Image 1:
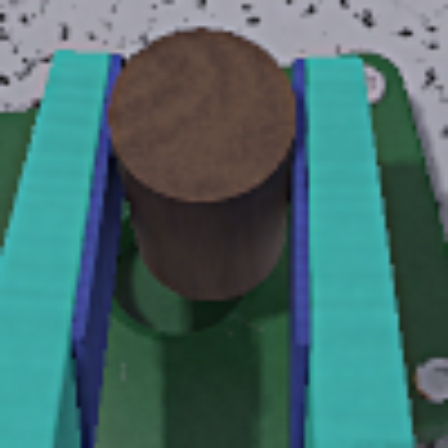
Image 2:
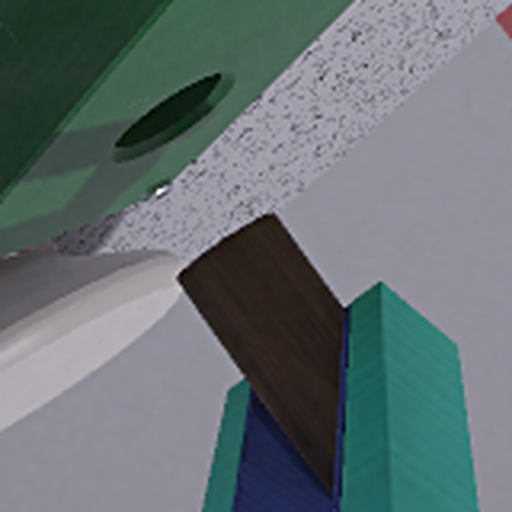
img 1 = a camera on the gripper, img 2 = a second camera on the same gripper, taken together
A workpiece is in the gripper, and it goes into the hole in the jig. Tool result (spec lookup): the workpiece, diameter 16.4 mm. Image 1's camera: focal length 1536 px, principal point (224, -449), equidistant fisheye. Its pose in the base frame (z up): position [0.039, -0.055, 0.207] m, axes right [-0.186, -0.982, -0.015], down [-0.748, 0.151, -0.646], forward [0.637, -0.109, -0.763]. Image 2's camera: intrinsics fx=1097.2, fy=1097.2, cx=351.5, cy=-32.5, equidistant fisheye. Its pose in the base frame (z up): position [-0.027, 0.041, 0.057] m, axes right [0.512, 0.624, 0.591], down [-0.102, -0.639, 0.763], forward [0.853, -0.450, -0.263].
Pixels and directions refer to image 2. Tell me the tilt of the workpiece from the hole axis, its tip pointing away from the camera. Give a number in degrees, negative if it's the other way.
0
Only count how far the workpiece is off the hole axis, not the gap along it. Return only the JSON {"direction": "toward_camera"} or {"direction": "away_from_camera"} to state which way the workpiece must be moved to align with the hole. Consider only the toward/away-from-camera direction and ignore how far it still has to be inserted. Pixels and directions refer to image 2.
{"direction": "toward_camera"}
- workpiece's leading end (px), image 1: (210, 230)
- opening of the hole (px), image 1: (178, 261)
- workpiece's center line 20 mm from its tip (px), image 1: (206, 179)
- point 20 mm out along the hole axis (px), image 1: (170, 219)
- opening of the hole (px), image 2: (173, 118)
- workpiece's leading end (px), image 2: (225, 246)
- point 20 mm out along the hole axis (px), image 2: (256, 235)
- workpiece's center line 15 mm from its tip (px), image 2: (289, 336)
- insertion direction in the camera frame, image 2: [-0.59, -0.76, 0.26]
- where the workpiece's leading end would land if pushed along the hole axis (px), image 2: (150, 137)
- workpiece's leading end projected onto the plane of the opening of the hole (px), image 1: (213, 268)
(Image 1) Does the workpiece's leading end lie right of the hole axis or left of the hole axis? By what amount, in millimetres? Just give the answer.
4 mm right
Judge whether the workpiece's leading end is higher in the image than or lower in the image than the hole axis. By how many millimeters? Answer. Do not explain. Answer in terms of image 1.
1 mm lower
